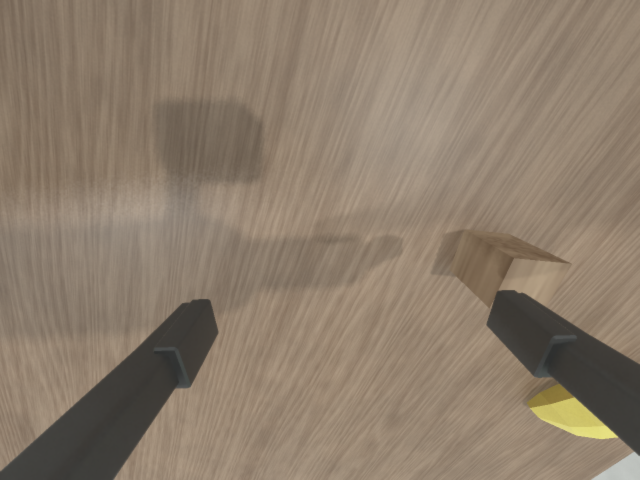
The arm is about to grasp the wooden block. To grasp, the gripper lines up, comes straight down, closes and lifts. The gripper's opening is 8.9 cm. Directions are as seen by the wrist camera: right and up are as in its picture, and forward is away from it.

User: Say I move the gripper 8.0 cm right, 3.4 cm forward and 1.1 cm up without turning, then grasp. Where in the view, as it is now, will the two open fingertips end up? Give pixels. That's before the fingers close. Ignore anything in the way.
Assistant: (418, 268) and (607, 263)

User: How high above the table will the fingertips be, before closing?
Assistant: 2.2 cm

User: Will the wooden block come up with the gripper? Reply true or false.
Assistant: true
